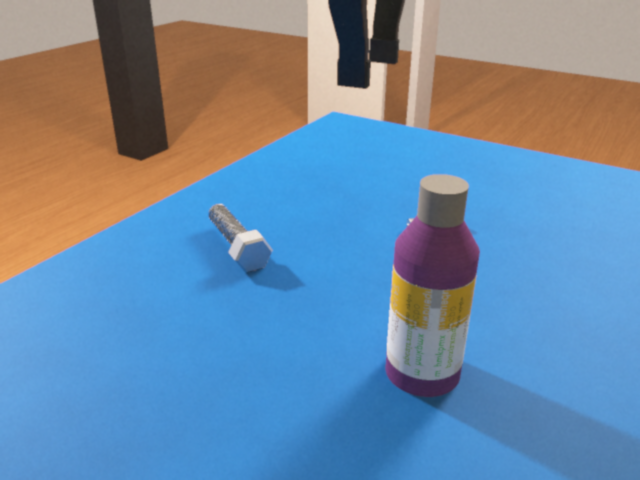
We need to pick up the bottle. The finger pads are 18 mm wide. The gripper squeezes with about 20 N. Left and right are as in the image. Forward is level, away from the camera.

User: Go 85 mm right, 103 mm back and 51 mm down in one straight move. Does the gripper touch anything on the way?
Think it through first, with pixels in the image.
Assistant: Path of the gripper's tip: (369, 73) to (516, 201)
Height above the table: 178 mm to 127 mm
After 100 mm, a finger hits the bottle at (438, 177).
Answer: Yes.
